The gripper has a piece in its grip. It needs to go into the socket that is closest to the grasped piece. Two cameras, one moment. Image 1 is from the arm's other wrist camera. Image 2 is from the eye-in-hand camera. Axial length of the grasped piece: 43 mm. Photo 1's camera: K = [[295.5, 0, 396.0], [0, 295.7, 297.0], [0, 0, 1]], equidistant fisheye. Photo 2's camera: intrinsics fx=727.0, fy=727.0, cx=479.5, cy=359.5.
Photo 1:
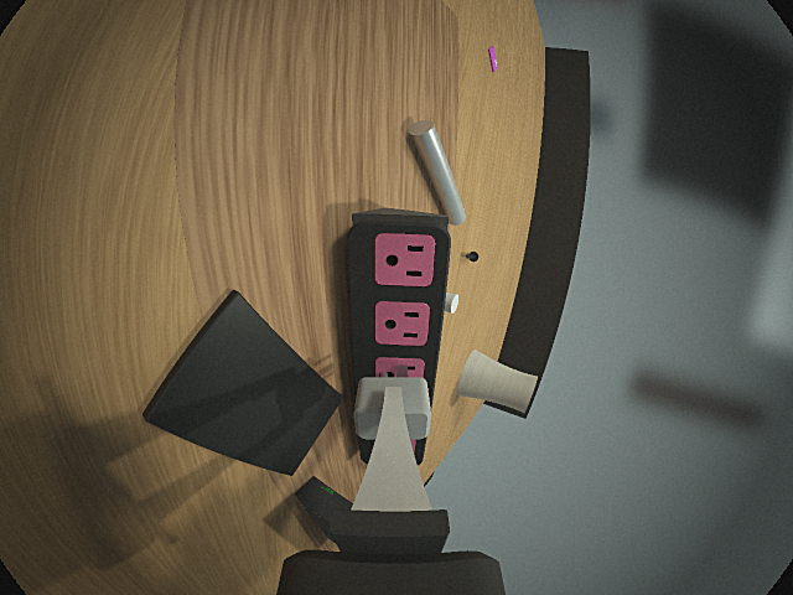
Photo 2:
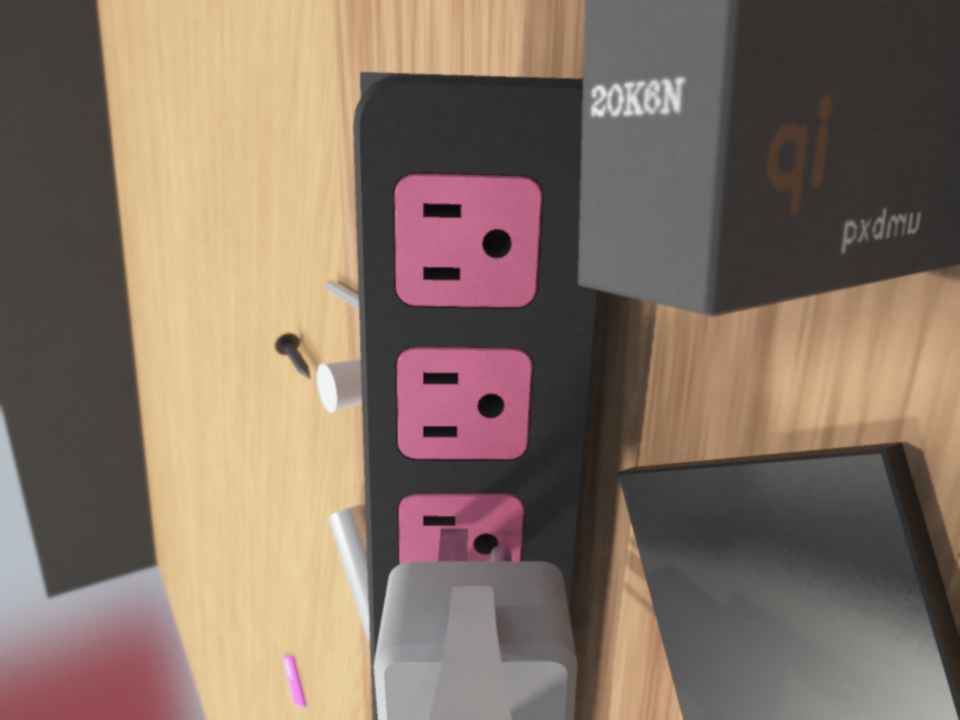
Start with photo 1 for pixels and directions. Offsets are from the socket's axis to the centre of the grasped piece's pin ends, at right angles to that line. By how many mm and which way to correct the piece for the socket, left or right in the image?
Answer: 3.7 mm right

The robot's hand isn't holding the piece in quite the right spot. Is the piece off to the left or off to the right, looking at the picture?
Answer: It's off to the left.

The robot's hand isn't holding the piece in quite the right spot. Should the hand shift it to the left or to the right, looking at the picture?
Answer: It should shift it to the right.

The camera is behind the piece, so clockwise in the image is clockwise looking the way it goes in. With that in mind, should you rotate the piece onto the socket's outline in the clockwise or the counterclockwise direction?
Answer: Rotate it in the clockwise direction.

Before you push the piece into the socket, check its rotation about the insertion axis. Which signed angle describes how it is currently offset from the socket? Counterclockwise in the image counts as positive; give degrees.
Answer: +2°

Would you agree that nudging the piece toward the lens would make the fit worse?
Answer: Yes

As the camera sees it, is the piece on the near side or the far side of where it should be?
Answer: the near side

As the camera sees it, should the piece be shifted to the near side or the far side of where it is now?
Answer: the far side

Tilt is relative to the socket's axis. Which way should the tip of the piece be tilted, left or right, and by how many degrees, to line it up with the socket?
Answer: Right, 2 degrees

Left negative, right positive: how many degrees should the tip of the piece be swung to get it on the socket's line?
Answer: 2°

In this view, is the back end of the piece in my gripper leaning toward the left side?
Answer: No

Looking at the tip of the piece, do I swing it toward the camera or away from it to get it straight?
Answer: Toward

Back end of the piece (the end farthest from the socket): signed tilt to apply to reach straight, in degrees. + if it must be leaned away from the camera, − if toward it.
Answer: 2°

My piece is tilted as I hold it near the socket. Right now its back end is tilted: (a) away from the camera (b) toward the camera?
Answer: b
